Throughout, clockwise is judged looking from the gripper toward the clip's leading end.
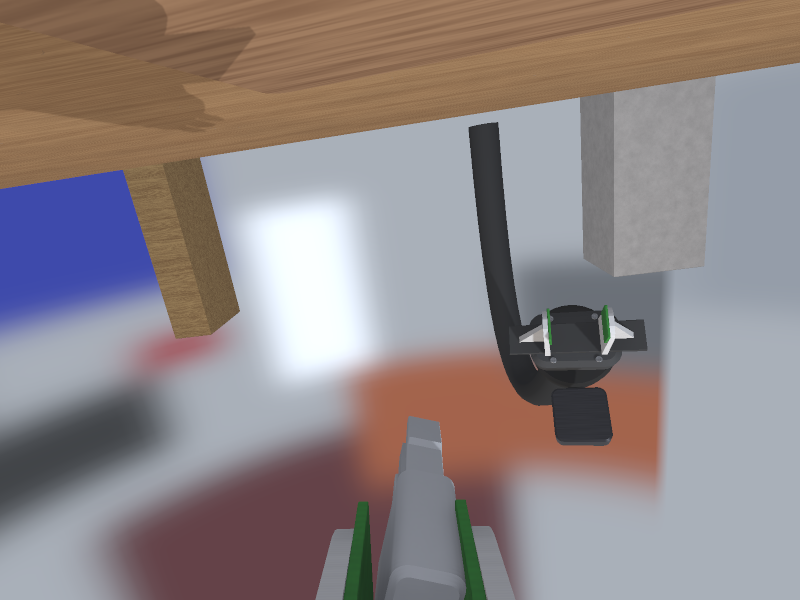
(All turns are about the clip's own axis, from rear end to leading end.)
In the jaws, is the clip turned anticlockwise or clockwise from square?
Clockwise

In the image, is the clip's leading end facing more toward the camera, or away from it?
Away
